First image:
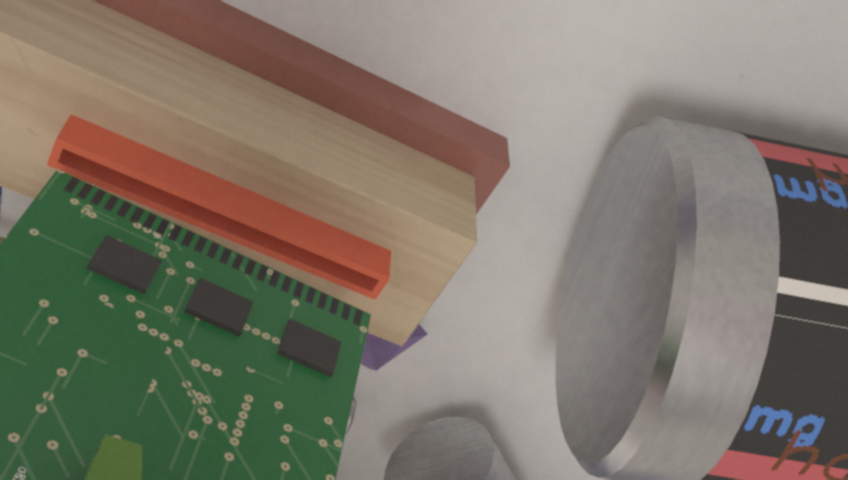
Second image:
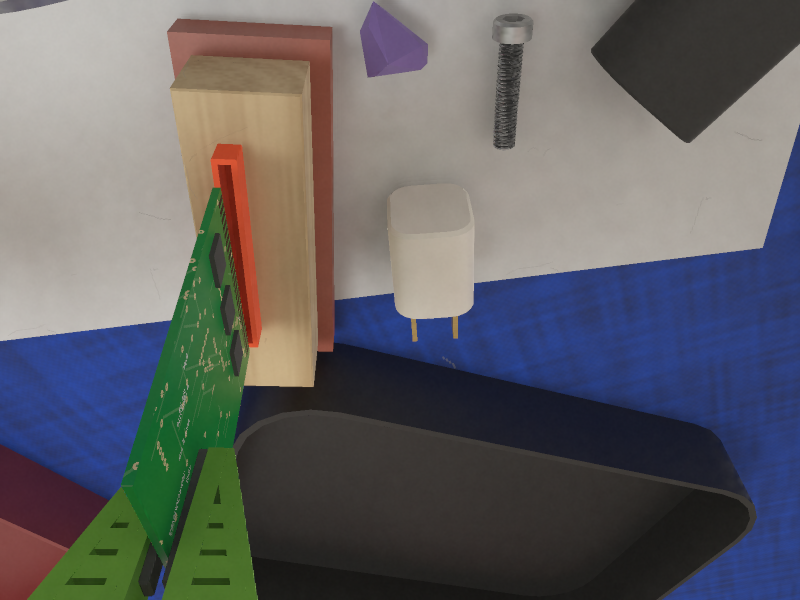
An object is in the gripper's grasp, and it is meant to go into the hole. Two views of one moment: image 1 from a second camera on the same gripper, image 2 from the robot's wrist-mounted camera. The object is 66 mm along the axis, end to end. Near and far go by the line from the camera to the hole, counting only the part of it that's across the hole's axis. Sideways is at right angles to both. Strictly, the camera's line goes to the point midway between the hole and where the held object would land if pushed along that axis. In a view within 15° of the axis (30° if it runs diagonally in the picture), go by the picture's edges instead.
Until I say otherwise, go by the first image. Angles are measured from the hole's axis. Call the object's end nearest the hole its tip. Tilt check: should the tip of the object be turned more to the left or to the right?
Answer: left
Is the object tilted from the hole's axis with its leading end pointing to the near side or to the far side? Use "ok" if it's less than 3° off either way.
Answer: ok
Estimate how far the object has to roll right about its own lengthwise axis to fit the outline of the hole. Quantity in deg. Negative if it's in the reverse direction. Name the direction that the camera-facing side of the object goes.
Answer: 0.6
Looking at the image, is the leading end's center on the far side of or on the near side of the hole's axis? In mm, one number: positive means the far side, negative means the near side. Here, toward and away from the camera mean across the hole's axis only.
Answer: 0.1
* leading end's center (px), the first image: [218, 246]
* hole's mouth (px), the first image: [225, 223]
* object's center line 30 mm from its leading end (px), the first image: [155, 384]
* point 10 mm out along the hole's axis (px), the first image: [213, 264]
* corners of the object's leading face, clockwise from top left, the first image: [61, 169], [368, 311], [363, 318], [58, 177]
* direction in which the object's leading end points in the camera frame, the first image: [0.09, -0.57, 0.81]
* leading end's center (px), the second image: [233, 279]
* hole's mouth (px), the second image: [237, 264]
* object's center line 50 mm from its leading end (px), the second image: [189, 474]
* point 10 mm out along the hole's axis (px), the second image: [229, 290]
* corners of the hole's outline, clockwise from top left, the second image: [217, 164], [230, 165], [253, 343], [242, 343]
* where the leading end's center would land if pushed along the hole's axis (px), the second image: [237, 264]
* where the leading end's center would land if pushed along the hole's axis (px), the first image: [224, 224]
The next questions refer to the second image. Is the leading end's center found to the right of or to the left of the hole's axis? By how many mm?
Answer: right, 0.2 mm
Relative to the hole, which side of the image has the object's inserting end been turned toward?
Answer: Left
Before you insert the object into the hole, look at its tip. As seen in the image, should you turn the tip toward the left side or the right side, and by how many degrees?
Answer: The right side, 1.9 degrees
